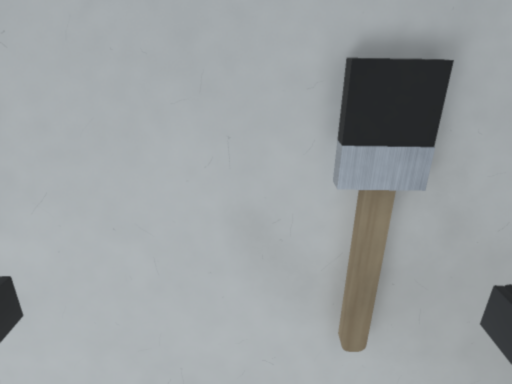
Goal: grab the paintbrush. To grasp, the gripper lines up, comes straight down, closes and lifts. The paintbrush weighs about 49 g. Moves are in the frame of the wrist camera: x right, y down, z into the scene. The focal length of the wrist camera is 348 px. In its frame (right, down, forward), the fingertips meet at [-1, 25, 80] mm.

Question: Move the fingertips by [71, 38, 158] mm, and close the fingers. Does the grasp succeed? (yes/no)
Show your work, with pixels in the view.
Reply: Open fingertips: [280, 282] and [436, 285]
Their height above the table: 6 mm
Way in: clear.
The fingers overlap it by 6 mm from their tips.
Width at the pads: 17 mm
Once gripped, the pads press on it head-on.
Weight: about 49 g
Center of mass: [376, 193], 68 mm horizontally from the middle of where it's gripped
The pads can hold that.
Answer: yes
